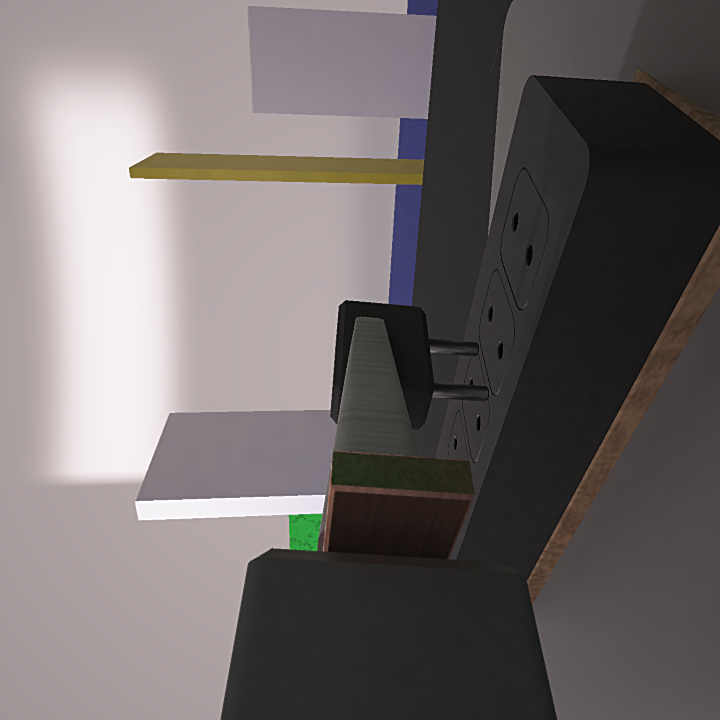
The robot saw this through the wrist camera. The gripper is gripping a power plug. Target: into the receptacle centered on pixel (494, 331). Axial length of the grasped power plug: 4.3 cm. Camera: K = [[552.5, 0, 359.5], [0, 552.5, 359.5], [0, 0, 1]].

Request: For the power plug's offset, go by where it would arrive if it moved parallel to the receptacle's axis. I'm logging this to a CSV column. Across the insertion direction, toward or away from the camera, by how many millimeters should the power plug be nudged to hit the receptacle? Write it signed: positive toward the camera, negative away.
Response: -18.3
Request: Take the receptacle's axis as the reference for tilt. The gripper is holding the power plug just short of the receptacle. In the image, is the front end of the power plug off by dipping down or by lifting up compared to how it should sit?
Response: down
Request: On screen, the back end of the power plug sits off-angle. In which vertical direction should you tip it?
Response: Down
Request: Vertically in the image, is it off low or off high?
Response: Low
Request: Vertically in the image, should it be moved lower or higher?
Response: Higher
